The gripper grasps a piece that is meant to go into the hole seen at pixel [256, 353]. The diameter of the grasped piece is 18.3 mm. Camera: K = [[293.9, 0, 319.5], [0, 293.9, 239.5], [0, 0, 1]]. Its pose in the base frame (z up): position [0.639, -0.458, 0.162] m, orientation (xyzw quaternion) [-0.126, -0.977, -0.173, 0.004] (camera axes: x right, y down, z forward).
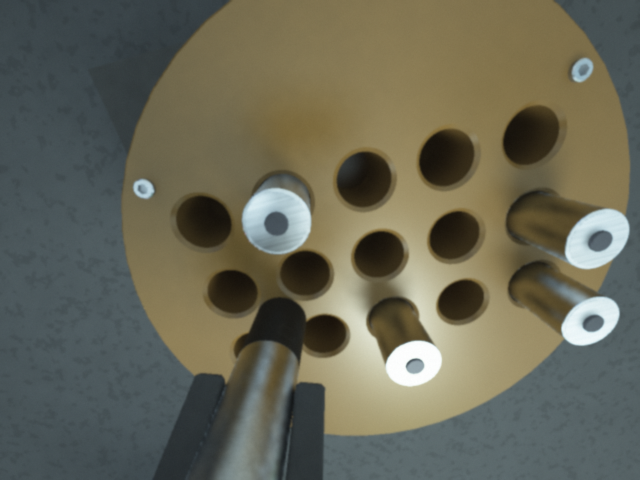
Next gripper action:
Tilt the piece's rear end 6 degrees right, pivoting on its tip. Shift the piece 7.4 mm left and 23.9 mm away from the camera. Then slide it straight in.
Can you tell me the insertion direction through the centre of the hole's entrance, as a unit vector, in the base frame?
[0.00, 0.00, -1.00]
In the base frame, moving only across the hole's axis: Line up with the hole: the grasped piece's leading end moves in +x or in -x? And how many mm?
+x, 17.1 mm
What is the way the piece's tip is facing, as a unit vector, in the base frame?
[-0.10, 0.02, -1.00]
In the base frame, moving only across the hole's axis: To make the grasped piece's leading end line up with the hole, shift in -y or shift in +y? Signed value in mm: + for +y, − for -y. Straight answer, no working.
18.3
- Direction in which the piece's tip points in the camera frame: [0.05, -0.34, 0.94]
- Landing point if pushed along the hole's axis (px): (283, 306)
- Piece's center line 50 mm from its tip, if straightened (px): (264, 459)
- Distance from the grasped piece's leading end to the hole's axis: 25.1 mm
